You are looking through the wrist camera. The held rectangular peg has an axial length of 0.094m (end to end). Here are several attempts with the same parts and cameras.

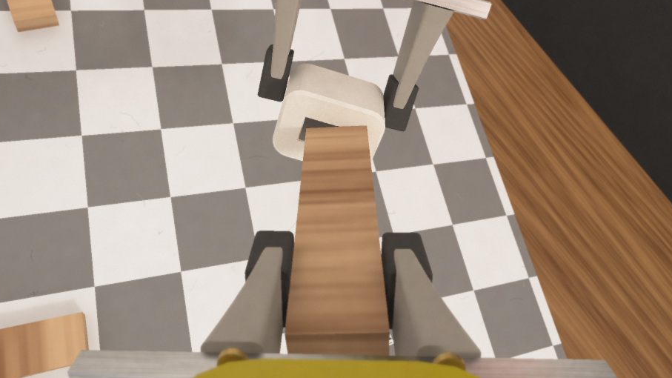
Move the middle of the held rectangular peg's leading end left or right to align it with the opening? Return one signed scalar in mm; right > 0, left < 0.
-2.3
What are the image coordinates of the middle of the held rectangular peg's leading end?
(337, 138)
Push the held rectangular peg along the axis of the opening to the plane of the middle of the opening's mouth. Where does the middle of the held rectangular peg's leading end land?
(337, 137)
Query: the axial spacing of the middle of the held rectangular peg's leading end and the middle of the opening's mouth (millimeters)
0.9 mm

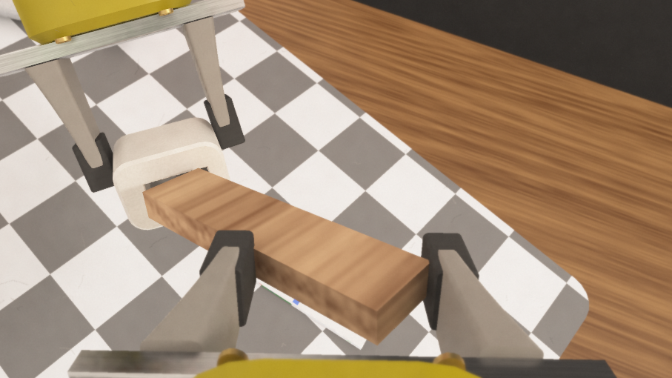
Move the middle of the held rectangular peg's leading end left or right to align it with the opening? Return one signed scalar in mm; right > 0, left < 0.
2.2
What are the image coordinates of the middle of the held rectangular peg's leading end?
(174, 192)
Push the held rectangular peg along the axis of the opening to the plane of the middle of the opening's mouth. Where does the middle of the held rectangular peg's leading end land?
(172, 180)
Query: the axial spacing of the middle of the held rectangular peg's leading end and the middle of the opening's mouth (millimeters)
8.6 mm

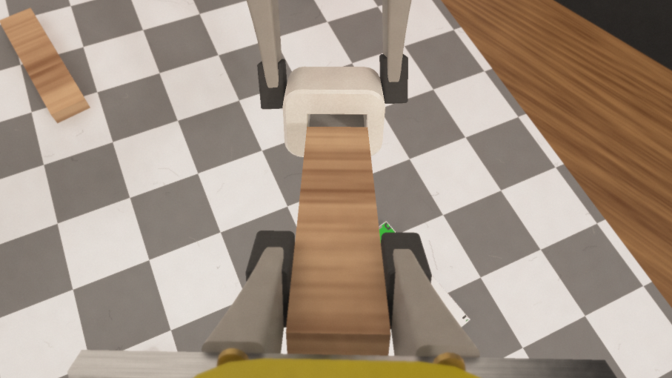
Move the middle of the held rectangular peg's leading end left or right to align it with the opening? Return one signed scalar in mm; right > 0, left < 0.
0.0
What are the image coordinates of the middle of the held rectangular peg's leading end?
(337, 138)
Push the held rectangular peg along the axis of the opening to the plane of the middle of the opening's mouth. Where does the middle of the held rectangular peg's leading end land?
(337, 126)
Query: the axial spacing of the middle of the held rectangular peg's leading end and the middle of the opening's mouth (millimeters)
9.4 mm

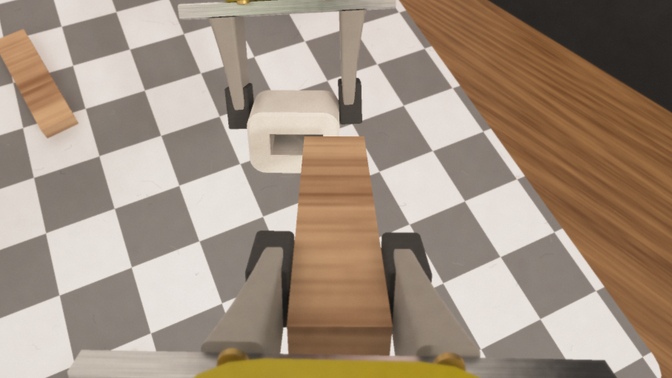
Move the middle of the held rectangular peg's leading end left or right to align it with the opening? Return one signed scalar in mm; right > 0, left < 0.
-15.0
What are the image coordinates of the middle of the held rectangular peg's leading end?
(334, 148)
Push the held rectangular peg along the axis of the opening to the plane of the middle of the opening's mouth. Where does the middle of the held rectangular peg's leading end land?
(334, 121)
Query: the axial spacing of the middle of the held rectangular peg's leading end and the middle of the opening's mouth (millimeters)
22.4 mm

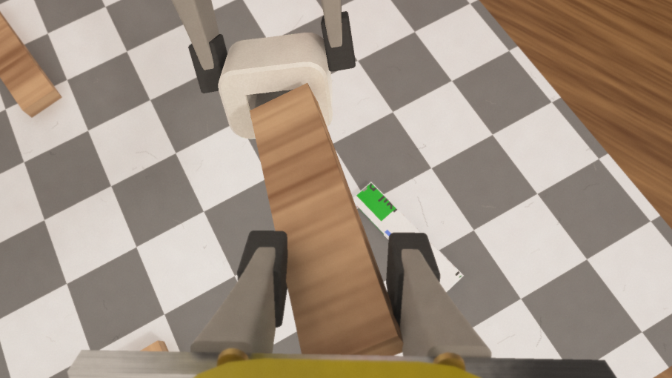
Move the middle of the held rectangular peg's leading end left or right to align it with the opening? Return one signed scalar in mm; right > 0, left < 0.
-1.6
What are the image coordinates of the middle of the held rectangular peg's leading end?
(284, 106)
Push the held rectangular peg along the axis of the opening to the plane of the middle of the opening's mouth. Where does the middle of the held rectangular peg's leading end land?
(285, 99)
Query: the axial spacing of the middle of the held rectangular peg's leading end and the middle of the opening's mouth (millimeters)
4.8 mm

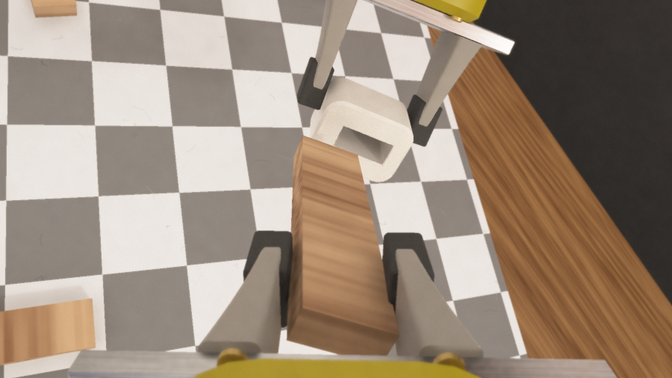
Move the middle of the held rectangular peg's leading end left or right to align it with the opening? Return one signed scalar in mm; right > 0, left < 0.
14.9
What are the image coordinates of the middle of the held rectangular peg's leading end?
(325, 156)
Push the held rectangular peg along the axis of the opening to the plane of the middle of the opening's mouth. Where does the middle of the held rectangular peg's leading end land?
(326, 135)
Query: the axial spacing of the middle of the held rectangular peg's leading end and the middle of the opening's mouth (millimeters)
15.9 mm
